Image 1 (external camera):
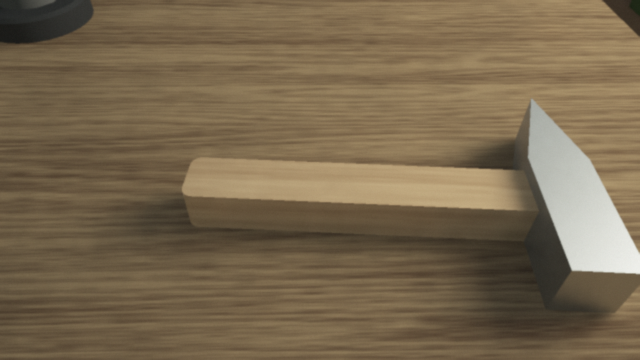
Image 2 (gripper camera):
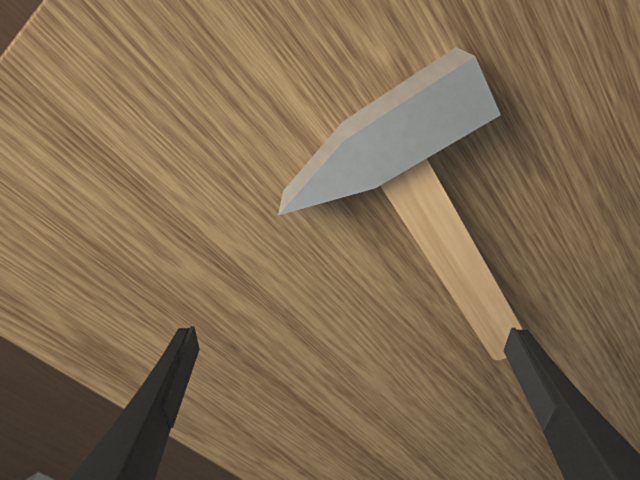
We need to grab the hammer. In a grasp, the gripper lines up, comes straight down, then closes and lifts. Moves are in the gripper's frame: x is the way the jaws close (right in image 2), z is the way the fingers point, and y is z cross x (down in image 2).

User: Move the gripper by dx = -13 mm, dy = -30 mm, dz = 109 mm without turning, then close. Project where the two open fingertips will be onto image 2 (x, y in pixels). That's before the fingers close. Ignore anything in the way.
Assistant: (218, 149) and (420, 150)

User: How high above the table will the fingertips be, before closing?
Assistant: 21 mm

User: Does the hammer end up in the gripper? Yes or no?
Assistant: No

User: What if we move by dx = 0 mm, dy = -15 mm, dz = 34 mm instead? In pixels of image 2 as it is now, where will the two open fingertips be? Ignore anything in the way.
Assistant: (213, 249) and (483, 250)

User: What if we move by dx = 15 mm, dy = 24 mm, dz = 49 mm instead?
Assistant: (263, 297) and (487, 298)

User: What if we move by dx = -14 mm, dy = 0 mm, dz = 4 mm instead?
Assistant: (161, 328) and (462, 329)

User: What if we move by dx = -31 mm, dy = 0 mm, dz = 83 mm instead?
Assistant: (180, 221) and (387, 221)

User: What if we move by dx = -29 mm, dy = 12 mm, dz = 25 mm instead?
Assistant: (148, 314) and (406, 315)

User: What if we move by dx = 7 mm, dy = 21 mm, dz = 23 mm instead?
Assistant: (236, 333) and (490, 334)

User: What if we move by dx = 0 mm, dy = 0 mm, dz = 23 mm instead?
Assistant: (212, 294) and (484, 295)

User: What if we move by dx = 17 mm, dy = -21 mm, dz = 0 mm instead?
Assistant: (237, 290) and (574, 291)
